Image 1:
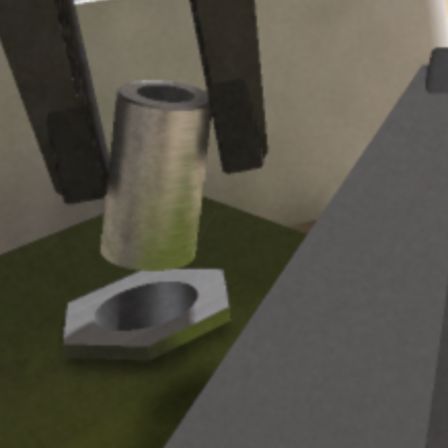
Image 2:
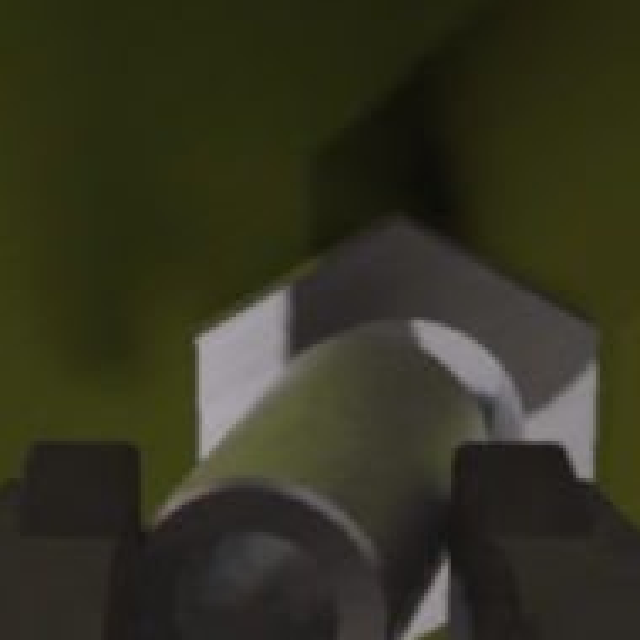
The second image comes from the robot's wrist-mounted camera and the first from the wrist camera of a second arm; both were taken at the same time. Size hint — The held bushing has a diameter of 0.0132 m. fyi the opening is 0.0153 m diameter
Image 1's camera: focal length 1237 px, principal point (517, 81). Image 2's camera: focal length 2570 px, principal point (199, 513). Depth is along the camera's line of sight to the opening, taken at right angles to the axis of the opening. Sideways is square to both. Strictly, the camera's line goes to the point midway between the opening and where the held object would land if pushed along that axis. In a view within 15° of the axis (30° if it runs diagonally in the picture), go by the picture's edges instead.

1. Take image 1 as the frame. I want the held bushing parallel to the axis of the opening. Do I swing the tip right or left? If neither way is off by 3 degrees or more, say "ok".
Right
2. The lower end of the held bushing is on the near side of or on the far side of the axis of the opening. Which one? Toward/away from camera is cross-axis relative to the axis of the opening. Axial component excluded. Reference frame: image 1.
Near side
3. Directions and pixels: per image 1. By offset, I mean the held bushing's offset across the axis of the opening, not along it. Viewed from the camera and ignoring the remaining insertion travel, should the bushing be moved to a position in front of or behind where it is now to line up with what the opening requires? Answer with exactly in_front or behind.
behind
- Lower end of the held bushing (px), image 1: (148, 251)
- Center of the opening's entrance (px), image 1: (146, 305)
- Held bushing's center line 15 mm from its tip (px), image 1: (159, 154)
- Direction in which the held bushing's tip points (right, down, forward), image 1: [-0.17, 0.95, 0.25]
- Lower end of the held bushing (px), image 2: (371, 449)
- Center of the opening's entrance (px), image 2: (397, 442)
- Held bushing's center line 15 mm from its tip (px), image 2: (304, 543)
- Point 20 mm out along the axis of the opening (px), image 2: (424, 574)
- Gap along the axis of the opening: 9.7 mm
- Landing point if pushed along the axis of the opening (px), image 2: (361, 392)
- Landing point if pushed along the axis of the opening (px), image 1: (161, 311)
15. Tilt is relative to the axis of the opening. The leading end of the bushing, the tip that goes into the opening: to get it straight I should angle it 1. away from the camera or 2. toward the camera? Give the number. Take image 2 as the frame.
2
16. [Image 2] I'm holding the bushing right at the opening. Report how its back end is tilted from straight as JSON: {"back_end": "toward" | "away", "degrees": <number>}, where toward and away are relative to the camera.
{"back_end": "toward", "degrees": 4}
